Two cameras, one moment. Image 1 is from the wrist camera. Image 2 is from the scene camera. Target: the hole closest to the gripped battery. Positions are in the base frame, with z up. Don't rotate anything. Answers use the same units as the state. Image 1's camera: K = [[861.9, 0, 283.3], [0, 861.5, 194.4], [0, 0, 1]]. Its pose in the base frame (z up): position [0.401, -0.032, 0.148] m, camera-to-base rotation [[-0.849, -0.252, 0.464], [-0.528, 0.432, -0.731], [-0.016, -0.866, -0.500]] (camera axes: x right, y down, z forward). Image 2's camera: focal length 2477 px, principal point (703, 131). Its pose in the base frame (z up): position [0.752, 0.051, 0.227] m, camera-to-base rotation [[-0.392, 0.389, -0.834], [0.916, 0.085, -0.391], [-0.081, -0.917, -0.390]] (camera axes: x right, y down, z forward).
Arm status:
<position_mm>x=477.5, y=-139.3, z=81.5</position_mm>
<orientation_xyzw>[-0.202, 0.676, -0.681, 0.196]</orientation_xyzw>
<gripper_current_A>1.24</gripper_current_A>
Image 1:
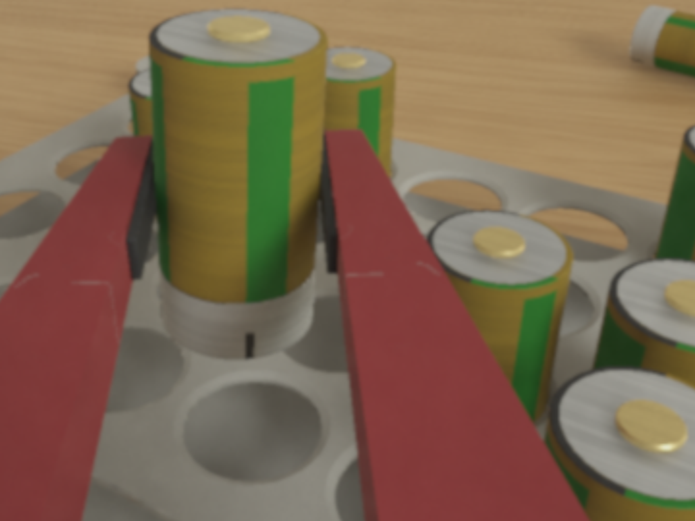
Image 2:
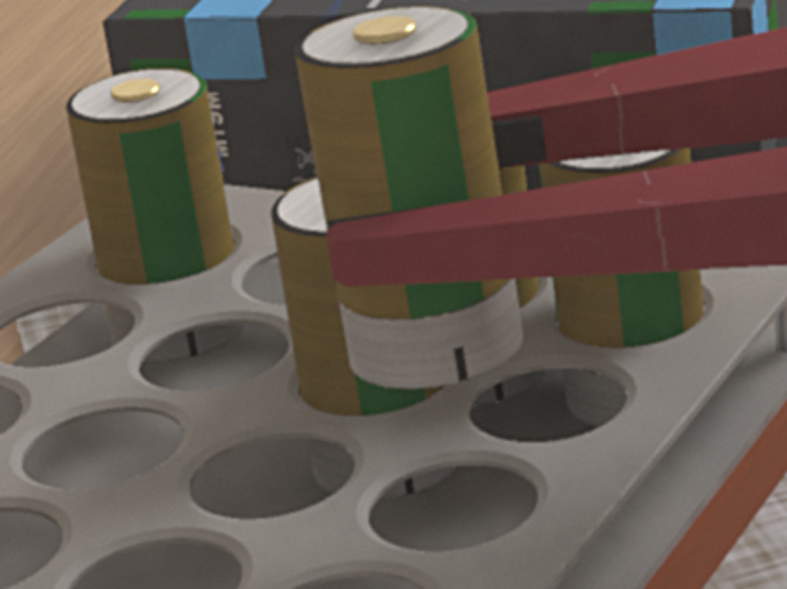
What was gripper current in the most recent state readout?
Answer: 1.24 A
